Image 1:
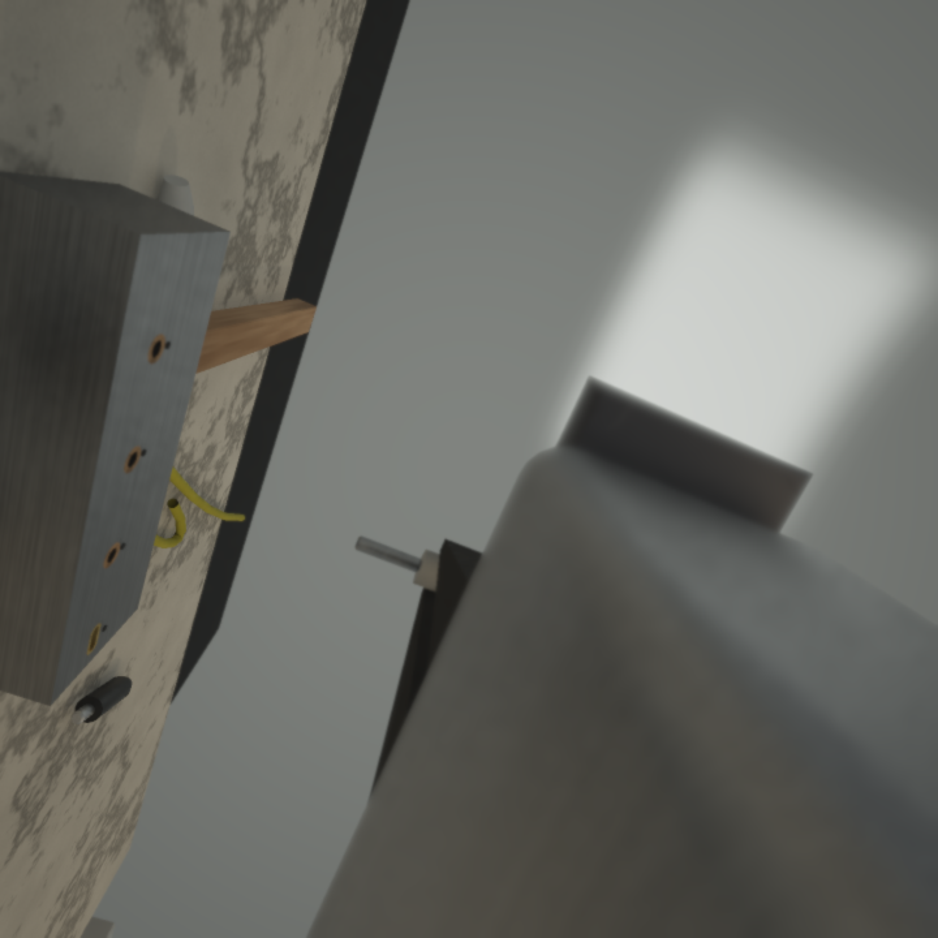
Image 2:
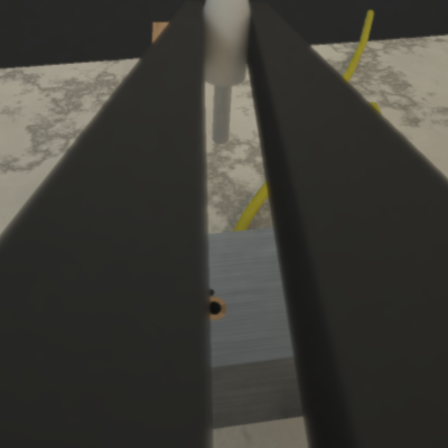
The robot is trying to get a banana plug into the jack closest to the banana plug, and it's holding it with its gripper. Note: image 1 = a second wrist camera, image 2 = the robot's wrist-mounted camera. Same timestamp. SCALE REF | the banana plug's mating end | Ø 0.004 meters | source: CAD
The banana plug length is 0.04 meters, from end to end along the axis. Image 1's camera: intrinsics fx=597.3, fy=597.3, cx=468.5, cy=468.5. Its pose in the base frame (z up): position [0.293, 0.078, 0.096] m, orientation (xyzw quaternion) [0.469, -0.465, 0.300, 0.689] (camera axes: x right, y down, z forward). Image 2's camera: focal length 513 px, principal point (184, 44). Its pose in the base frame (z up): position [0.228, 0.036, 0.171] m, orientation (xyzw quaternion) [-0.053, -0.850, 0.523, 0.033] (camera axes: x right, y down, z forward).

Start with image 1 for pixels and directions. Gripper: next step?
It's lined up and straight, so guide it straight in.
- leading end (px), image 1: (356, 542)
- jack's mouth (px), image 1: (132, 459)
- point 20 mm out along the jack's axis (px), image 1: (210, 488)
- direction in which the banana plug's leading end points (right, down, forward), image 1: [-0.92, -0.37, -0.12]
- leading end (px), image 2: (220, 140)
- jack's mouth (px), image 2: (213, 308)
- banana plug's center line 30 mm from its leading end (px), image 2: (225, 25)
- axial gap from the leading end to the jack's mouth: 60 mm
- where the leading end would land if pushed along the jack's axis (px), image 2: (213, 307)
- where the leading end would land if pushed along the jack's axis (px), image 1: (132, 459)
